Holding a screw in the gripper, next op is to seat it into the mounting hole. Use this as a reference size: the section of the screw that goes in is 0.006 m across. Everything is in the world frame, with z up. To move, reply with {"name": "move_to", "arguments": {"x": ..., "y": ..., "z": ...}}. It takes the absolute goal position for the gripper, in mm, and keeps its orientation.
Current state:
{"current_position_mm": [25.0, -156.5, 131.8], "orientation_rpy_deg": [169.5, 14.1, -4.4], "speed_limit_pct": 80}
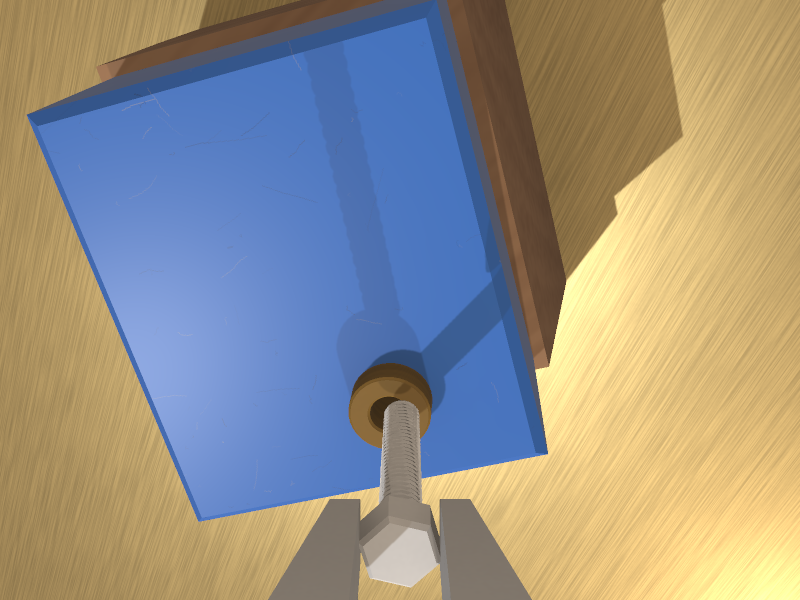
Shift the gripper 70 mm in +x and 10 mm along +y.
{"name": "move_to", "arguments": {"x": 95.0, "y": -146.5, "z": 131.8}}
